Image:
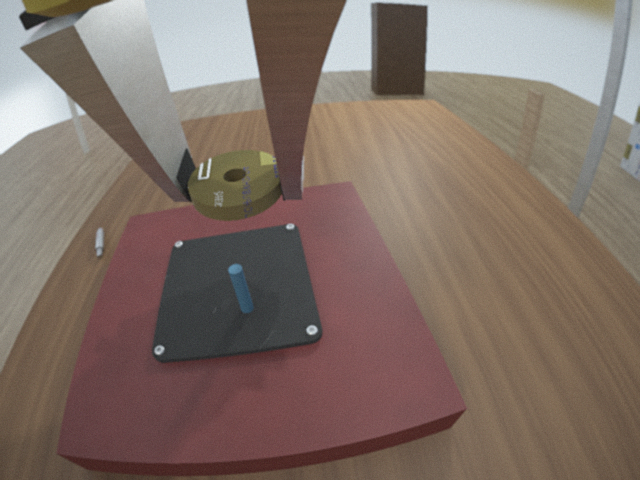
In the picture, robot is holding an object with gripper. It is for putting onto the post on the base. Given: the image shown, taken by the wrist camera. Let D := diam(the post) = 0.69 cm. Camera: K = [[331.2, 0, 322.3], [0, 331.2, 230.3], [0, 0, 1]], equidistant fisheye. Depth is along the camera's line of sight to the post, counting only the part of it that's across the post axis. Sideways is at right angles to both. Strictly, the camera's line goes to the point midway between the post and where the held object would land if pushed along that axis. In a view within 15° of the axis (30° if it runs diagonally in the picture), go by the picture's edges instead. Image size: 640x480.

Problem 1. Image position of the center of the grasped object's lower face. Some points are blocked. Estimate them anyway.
[237, 189]
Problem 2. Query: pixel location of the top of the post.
[235, 268]
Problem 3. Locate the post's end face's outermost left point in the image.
[228, 270]
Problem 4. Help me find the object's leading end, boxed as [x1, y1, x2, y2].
[192, 163, 284, 221]
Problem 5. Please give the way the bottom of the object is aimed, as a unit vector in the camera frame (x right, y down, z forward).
[0.00, 0.71, 0.71]
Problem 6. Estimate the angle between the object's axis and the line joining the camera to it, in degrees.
54°
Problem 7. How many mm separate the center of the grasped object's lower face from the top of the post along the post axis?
45 mm
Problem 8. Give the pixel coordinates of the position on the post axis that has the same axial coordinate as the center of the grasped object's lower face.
[213, 190]
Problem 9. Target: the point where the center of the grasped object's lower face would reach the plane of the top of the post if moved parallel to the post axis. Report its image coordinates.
[255, 268]
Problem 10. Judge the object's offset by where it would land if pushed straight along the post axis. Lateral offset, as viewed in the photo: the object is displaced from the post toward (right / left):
Right
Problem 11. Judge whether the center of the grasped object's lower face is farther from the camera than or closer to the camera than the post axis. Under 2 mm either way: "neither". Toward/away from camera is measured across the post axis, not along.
closer
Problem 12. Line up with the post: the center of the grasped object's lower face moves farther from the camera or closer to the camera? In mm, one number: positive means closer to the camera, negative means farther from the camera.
-4
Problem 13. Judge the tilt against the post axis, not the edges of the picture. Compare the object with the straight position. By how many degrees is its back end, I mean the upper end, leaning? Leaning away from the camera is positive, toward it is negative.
-8°
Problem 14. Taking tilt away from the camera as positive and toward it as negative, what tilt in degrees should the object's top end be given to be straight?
+8°
